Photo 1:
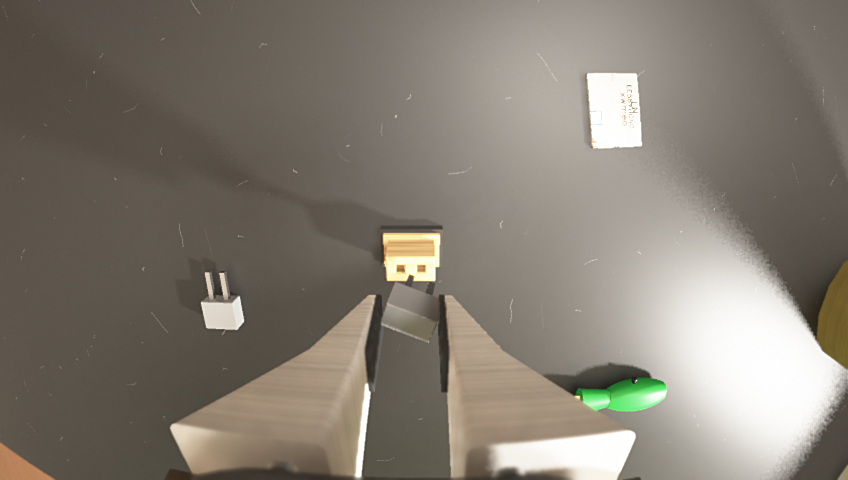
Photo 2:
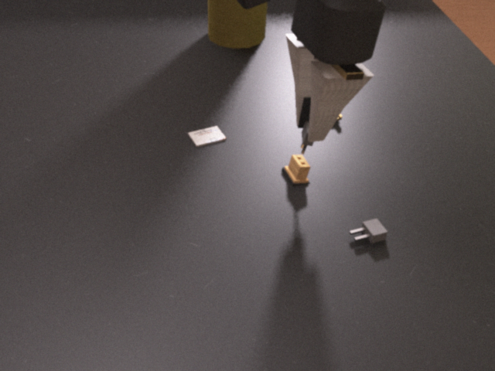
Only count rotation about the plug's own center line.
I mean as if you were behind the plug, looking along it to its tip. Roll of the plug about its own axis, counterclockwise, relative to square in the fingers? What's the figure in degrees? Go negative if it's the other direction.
-19

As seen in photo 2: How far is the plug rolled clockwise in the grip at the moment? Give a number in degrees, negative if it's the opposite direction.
19

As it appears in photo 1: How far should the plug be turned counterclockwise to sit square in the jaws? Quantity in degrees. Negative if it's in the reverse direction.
19
